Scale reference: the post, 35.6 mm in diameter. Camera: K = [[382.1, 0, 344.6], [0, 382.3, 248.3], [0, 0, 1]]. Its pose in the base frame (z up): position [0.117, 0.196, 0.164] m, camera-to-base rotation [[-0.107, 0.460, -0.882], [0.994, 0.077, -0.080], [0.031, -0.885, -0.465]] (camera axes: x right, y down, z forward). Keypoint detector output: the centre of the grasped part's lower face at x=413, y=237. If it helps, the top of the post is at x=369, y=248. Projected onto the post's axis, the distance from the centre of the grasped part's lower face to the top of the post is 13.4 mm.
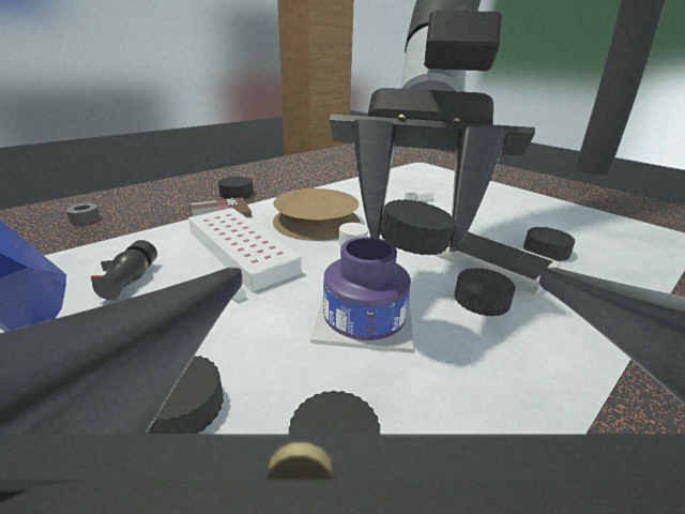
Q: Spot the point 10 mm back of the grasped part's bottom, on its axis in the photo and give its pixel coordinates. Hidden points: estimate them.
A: x=417, y=222
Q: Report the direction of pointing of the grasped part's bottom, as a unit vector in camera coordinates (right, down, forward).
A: [-0.16, 0.87, 0.48]
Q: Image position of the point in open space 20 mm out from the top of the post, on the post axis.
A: x=371, y=219
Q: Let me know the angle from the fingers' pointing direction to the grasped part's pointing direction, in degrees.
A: 52
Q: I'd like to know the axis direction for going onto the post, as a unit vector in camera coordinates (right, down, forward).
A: [-0.03, 0.88, 0.46]
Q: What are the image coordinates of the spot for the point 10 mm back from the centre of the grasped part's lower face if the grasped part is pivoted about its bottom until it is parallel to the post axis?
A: x=415, y=222
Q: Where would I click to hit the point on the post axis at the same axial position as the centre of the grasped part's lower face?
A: x=370, y=229
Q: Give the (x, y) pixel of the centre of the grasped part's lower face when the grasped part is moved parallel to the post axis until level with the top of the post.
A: x=410, y=257
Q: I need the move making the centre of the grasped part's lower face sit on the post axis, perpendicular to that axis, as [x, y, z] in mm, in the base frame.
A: [-7.5, -25.6, 0.0]
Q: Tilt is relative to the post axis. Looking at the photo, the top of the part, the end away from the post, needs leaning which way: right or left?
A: left
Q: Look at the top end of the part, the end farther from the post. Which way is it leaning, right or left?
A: Right
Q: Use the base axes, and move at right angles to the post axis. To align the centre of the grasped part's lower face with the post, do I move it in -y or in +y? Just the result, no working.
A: -y
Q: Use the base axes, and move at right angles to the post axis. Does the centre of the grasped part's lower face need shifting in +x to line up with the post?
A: No
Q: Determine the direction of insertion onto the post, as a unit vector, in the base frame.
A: [0.00, 0.00, -1.00]
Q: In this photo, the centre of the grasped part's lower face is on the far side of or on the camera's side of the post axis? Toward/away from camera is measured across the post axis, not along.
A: Camera's side
